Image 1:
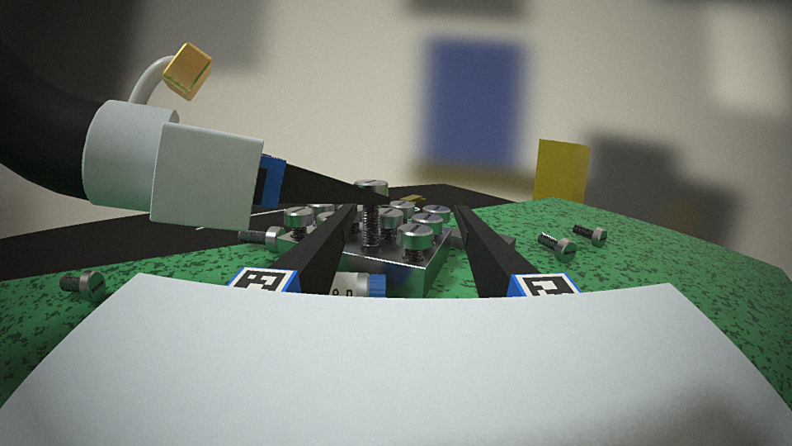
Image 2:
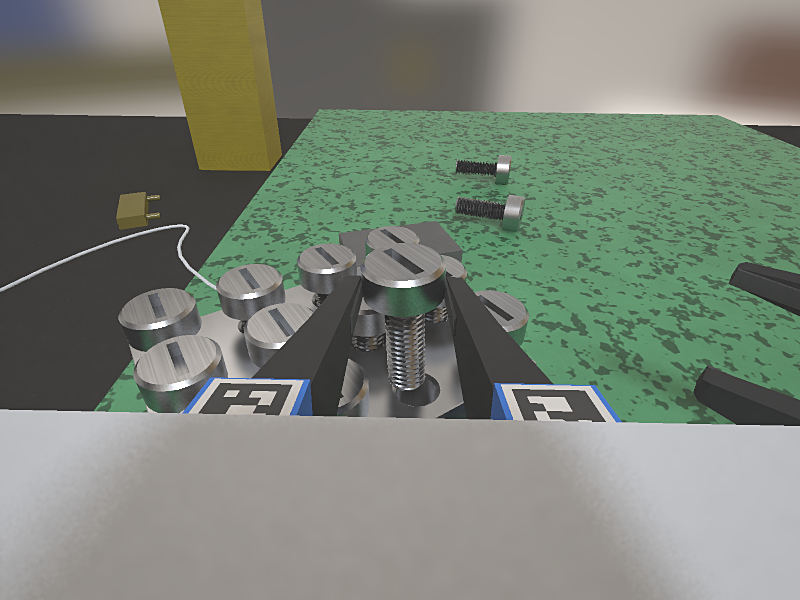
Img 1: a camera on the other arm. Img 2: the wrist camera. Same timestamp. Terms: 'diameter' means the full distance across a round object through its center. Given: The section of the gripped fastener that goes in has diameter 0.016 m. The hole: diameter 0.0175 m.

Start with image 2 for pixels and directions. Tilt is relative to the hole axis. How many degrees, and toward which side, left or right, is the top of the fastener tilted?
2 degrees, left
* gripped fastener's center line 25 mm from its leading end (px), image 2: [405, 332]
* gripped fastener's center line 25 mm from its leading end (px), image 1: [370, 217]
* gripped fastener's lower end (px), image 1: [370, 243]
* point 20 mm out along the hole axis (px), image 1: [371, 228]

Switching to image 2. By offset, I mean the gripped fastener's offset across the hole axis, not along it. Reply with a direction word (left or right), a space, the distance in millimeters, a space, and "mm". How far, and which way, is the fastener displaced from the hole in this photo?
left 4 mm

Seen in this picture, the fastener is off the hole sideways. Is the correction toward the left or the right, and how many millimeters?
Toward the right, 4 mm
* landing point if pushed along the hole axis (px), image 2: [406, 384]
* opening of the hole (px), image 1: [370, 249]
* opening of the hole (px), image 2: [416, 388]

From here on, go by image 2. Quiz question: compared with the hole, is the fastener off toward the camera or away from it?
Away from it

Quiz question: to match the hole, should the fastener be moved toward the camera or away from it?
Toward it
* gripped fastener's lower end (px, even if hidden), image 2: [406, 378]
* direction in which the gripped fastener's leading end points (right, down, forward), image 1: [-0.03, 0.97, 0.24]
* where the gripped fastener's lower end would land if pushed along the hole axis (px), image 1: [370, 247]

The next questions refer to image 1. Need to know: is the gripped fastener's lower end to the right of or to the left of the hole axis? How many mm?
0 mm
